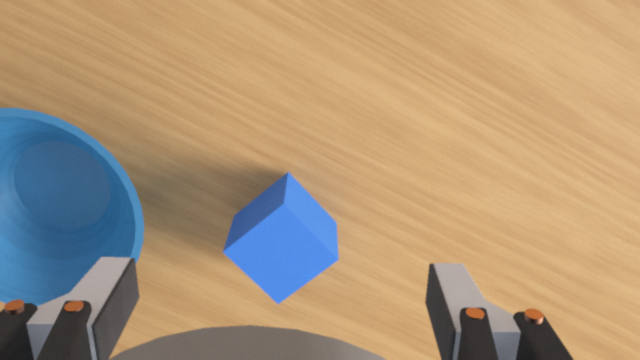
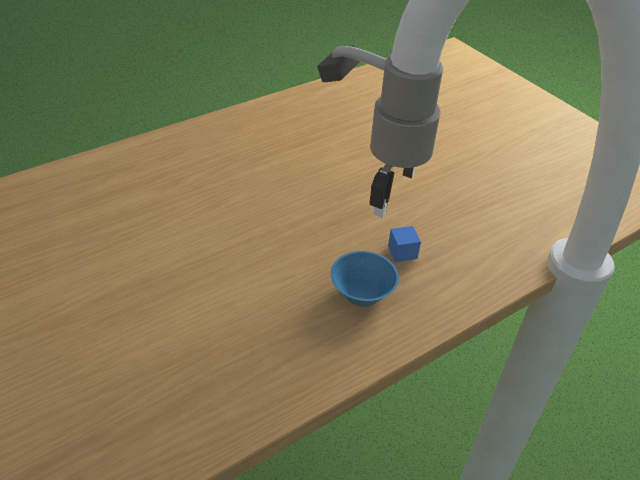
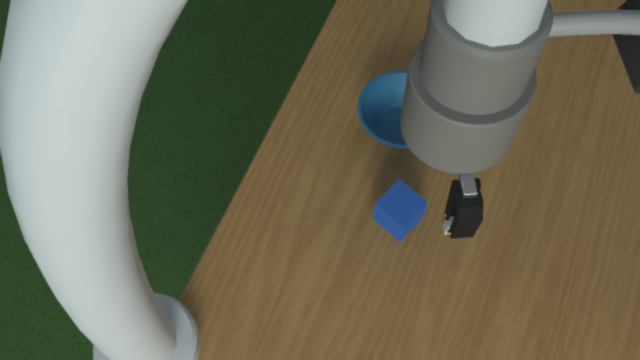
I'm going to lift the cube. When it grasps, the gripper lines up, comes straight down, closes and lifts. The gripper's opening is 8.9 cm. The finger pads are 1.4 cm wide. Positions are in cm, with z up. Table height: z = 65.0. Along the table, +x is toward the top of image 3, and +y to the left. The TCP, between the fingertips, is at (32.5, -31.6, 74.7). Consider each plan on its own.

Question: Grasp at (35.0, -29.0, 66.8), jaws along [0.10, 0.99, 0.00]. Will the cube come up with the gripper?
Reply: No.

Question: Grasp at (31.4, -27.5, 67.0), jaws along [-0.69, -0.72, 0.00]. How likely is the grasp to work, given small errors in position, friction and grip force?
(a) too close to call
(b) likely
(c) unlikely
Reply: b

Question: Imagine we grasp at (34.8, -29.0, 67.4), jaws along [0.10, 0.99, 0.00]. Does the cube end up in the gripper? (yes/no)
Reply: no

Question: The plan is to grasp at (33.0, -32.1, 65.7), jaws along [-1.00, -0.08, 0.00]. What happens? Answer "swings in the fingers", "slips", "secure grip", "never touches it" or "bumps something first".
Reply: bumps something first

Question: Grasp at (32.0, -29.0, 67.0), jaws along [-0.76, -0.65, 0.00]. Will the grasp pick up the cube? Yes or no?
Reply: Yes

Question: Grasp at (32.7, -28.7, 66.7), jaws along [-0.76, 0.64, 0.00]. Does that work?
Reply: Yes

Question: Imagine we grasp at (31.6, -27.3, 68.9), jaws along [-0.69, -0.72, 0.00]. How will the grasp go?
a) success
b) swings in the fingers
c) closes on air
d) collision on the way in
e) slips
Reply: c

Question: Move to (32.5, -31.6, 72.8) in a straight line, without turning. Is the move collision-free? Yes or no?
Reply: Yes

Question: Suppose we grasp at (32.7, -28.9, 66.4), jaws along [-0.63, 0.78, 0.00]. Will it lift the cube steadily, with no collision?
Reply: Yes

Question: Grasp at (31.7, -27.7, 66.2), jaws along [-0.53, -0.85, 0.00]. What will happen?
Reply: It's held firmly, and lifts cleanly.

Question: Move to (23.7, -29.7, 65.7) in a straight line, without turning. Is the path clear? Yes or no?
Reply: No

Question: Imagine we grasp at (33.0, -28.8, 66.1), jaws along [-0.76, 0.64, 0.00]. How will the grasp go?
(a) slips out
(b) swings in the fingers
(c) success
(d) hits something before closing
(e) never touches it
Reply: c
